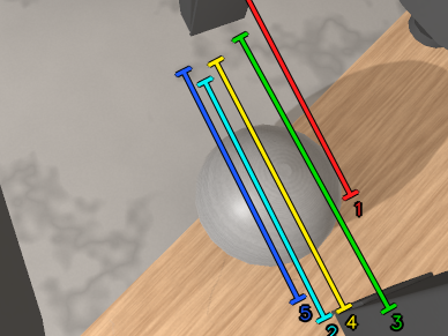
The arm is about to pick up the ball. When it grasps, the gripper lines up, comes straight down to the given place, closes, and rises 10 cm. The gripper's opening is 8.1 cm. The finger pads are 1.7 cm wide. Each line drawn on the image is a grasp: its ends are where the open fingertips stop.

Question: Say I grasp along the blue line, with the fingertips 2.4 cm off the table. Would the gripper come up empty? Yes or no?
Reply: No
